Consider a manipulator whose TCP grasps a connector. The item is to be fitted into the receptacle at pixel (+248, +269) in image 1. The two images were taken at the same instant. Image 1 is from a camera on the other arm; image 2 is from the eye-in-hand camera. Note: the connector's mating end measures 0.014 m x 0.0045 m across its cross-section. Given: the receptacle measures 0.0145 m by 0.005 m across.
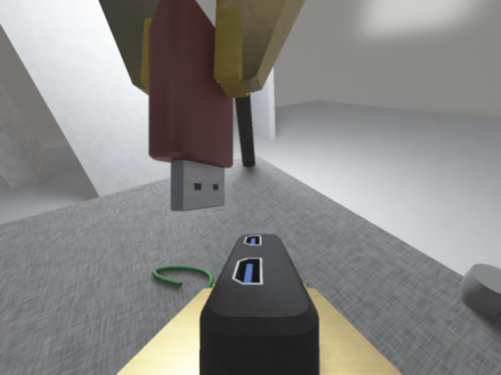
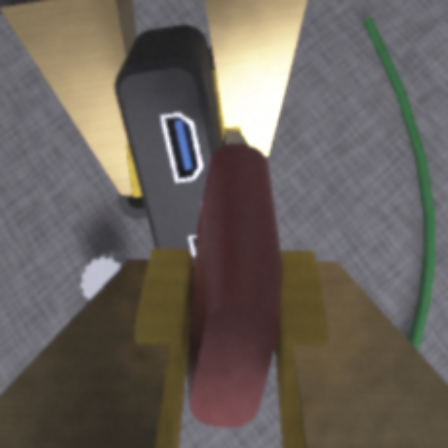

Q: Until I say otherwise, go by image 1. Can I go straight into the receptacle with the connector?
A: Not yet. Twist the connector 19° counterclockwise, as seen from its back end. Move the connector 10.6 mm right and 1.5 mm farther from the camera. Then guide it straight in.
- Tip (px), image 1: (197, 207)
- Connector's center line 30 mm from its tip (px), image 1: (198, 62)
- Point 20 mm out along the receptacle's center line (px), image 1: (248, 177)
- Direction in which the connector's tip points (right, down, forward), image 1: [0.00, 1.00, -0.01]
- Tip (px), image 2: (231, 166)
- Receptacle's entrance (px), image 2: (183, 147)
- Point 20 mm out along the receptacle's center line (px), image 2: (172, 215)
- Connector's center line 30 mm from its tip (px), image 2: (232, 313)
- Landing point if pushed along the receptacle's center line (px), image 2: (230, 125)
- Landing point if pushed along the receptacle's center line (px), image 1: (197, 275)

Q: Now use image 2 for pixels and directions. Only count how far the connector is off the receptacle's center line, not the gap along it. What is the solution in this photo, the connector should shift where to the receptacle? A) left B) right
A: A

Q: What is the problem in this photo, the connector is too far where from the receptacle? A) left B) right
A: B
